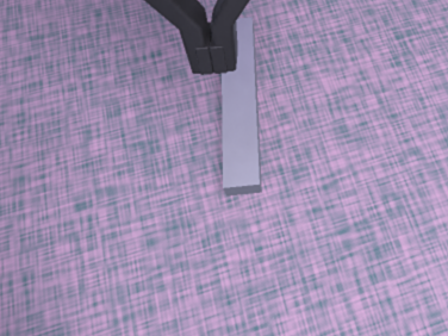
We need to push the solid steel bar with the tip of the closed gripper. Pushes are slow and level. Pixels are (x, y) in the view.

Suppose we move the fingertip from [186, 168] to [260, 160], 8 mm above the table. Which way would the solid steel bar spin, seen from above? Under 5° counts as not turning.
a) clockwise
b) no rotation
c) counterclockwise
c
